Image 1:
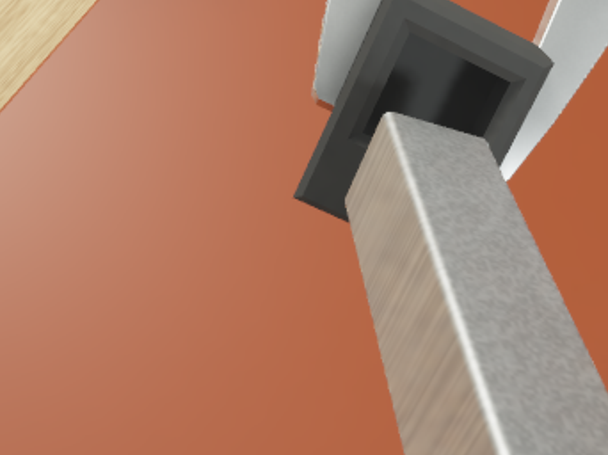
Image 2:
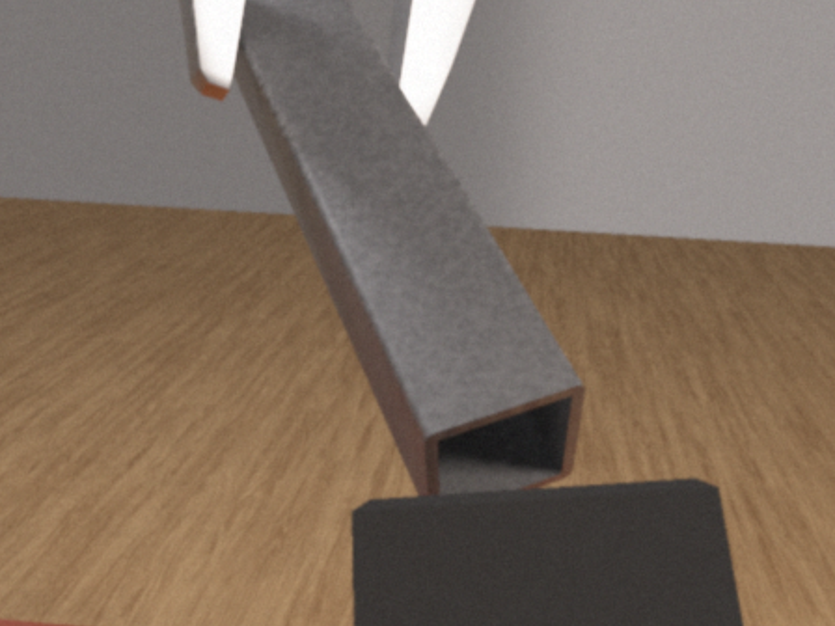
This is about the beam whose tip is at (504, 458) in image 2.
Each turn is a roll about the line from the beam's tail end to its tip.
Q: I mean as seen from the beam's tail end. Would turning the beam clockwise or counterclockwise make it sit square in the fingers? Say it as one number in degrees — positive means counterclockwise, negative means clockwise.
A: +29
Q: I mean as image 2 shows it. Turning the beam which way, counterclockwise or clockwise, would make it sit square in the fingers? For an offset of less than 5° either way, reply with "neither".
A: Clockwise
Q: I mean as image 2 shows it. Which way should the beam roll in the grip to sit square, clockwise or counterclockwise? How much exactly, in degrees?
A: Clockwise, 29°
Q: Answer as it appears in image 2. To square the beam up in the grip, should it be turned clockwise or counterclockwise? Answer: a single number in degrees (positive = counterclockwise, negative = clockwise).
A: -29
